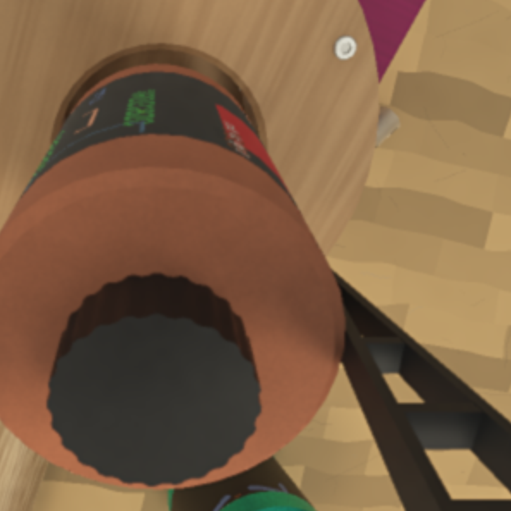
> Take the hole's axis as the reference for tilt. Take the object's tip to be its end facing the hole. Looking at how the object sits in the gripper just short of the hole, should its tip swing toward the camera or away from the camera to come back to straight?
Its tip should swing 4.7° toward the camera.
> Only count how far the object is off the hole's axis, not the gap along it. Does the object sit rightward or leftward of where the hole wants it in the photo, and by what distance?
Leftward, 1 mm
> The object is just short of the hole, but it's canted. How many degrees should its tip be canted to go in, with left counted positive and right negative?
+2.2°
